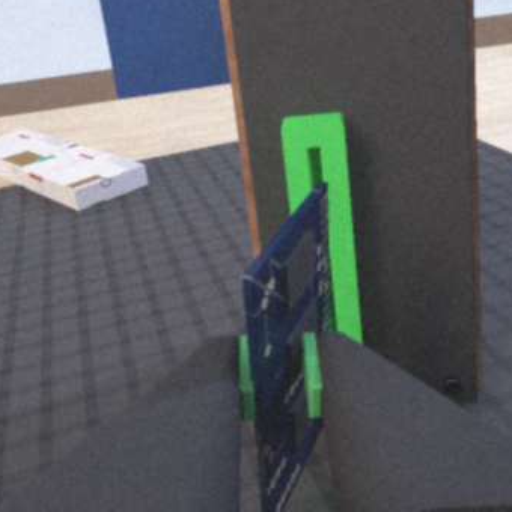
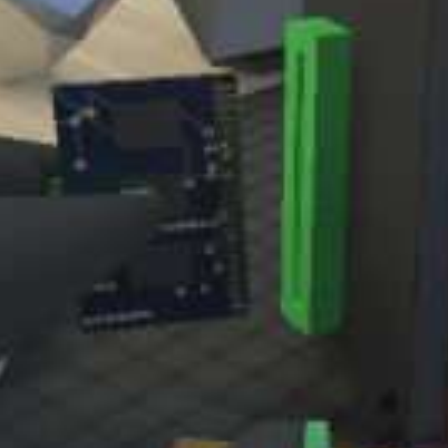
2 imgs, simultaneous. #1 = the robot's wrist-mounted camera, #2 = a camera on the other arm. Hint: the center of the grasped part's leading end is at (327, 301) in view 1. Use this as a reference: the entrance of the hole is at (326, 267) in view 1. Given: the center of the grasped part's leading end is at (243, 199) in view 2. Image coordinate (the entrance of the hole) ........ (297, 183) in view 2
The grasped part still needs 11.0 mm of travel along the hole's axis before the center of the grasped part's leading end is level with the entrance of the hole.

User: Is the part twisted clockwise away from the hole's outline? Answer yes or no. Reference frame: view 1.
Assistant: Yes
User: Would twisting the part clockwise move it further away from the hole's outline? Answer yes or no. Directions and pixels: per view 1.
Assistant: Yes
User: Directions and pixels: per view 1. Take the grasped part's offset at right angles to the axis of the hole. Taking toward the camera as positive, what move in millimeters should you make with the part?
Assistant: 1.2 mm
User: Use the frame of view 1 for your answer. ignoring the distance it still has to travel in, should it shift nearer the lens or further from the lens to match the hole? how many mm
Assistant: nearer the lens, 1.2 mm
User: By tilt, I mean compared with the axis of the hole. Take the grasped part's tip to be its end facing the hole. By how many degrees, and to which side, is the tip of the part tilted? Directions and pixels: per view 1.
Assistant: 20° to the right
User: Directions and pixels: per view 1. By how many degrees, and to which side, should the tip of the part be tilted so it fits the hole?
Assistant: 20° to the left
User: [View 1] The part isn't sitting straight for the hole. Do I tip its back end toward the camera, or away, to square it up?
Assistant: Toward
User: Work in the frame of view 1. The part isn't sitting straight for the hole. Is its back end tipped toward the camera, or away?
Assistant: Away
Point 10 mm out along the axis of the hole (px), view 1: (326, 292)
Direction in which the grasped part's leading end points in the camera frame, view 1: [0.41, -0.38, 0.83]
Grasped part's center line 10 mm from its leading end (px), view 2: (186, 204)
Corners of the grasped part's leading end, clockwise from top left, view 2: (235, 74), (236, 78), (249, 313), (249, 308)
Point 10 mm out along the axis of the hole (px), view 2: (248, 192)
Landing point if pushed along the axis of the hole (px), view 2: (297, 188)
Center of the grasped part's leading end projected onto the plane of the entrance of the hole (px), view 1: (326, 272)
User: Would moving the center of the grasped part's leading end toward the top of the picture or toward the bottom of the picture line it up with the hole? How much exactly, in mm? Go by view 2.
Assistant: Up, 1.1 mm
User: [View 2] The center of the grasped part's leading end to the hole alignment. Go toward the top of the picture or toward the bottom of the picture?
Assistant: Up
